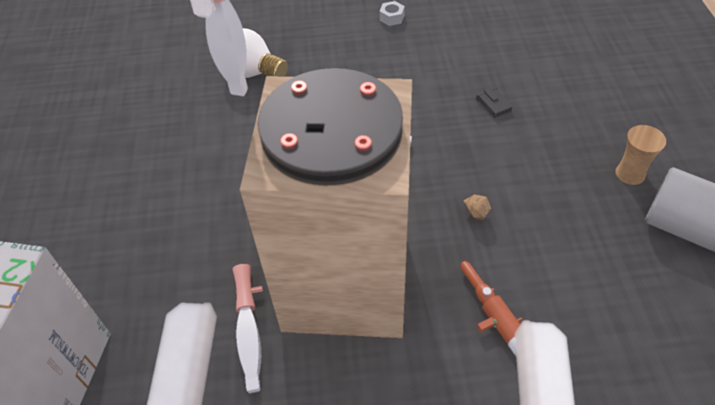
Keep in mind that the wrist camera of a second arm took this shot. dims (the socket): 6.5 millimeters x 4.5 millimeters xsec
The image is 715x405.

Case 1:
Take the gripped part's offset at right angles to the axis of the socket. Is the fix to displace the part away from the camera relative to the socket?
No
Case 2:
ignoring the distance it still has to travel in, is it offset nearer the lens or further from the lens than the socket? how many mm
further from the lens, 23.4 mm
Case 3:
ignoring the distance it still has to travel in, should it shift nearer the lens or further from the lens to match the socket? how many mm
nearer the lens, 23.4 mm
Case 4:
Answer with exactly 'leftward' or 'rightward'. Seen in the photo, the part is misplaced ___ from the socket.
leftward
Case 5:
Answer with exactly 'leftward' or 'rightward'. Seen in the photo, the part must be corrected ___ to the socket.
rightward
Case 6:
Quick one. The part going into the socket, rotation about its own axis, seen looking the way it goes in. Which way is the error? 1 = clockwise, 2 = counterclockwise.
1
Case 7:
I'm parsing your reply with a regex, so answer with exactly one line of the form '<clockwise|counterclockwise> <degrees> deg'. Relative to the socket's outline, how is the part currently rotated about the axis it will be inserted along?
clockwise 10 deg
